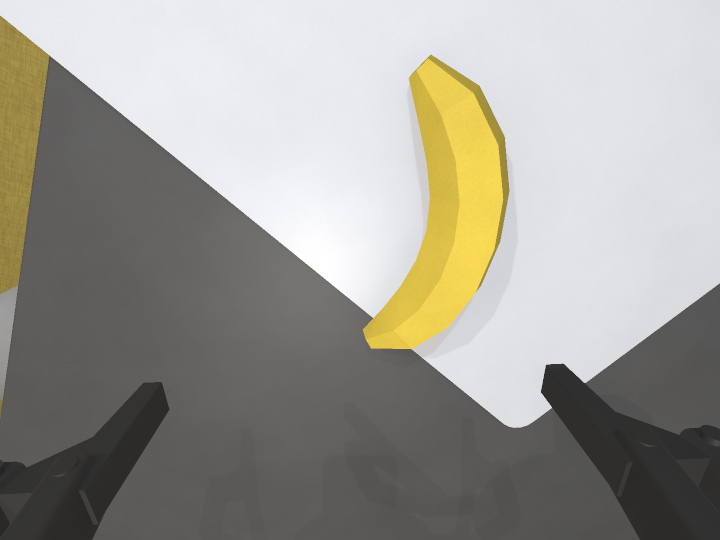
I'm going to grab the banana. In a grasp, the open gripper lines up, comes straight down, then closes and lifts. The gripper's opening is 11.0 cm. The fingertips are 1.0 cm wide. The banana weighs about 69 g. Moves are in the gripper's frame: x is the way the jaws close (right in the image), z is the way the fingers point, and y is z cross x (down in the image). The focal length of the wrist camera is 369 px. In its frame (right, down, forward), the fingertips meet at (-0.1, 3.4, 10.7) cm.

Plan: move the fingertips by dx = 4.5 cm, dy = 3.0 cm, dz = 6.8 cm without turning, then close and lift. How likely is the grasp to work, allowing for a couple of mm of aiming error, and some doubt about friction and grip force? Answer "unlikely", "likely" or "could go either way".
could go either way

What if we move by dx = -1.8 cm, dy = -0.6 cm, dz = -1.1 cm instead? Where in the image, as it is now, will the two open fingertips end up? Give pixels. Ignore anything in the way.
(67, 410) and (500, 390)

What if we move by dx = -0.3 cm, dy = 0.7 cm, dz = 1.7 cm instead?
(184, 377) and (506, 363)

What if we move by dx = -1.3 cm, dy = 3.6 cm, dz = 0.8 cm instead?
(160, 467) and (479, 451)

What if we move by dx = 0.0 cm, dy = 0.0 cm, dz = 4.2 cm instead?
(214, 323) and (491, 312)

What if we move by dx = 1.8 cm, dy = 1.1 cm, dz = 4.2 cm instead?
(264, 345) and (531, 333)

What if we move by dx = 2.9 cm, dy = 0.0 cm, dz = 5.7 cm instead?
(294, 303) and (545, 292)

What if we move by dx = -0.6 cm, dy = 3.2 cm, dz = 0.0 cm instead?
(170, 478) and (511, 461)

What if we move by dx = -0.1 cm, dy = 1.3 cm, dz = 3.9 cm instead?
(214, 356) and (487, 344)
